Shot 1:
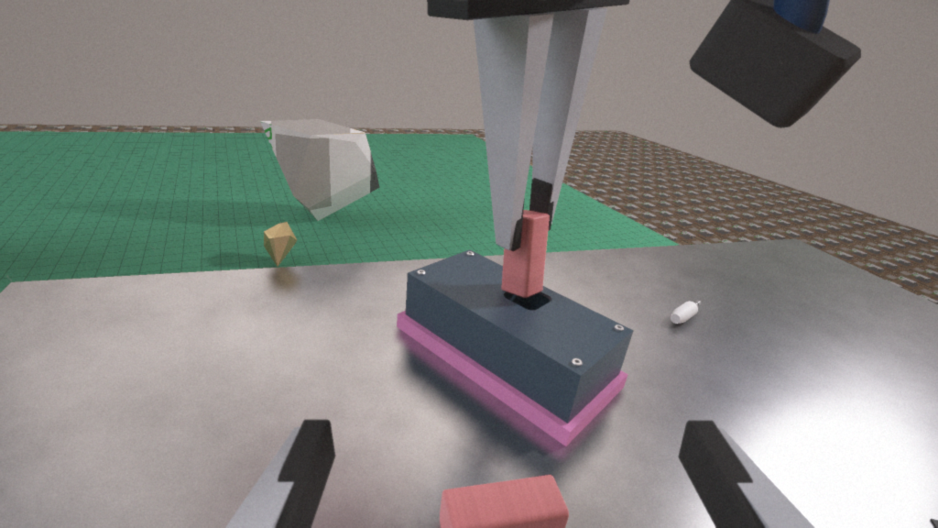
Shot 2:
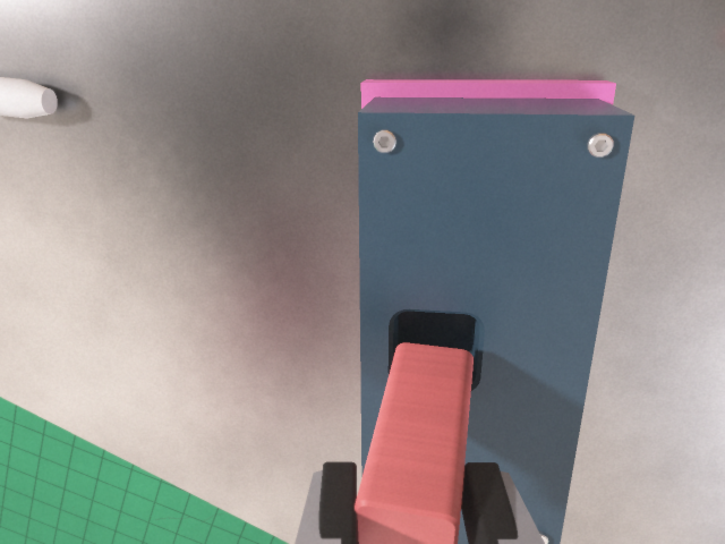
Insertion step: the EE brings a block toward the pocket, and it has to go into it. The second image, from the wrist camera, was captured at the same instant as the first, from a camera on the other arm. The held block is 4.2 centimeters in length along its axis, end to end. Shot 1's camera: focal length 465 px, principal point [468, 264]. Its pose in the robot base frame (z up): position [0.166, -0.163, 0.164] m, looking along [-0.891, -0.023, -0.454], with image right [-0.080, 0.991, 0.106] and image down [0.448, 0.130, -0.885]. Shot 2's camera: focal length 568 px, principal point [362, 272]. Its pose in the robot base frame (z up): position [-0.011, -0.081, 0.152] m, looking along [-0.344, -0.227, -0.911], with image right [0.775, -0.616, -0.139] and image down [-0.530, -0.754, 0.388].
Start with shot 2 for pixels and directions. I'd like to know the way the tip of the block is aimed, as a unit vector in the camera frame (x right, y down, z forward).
[0.22, -0.53, 0.82]

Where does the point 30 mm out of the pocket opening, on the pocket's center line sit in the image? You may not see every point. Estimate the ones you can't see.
[431, 437]

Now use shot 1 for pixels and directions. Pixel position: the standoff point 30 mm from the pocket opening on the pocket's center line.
[537, 247]

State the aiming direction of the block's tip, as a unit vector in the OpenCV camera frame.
[-0.04, 0.95, 0.30]

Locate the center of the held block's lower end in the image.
[521, 290]

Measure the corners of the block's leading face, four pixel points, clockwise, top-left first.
[501, 289], [518, 283], [542, 290], [525, 298]

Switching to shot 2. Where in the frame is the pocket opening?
[435, 352]

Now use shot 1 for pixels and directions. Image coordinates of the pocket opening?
[527, 296]

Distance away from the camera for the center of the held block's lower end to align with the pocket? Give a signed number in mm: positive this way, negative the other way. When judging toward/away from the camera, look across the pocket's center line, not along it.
-2

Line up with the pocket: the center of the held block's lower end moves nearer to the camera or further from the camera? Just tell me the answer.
nearer

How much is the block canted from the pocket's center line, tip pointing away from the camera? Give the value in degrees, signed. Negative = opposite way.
-9

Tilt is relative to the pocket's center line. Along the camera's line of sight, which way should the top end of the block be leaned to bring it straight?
Toward the camera

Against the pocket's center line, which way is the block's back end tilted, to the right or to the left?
left

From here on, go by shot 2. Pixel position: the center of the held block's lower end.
[433, 373]

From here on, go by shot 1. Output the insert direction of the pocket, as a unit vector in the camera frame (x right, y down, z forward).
[-0.11, 0.88, 0.45]

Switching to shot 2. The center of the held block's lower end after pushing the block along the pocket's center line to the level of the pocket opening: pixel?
[433, 368]

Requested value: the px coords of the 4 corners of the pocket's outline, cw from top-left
[393, 312], [481, 317], [475, 391], [392, 385]

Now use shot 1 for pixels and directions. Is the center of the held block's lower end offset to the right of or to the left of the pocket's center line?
left

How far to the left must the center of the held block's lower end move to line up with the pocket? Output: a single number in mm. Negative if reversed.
-4

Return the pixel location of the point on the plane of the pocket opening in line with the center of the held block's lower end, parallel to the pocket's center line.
[521, 293]

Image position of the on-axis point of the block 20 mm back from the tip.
[524, 255]

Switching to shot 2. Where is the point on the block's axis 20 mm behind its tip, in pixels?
[422, 440]
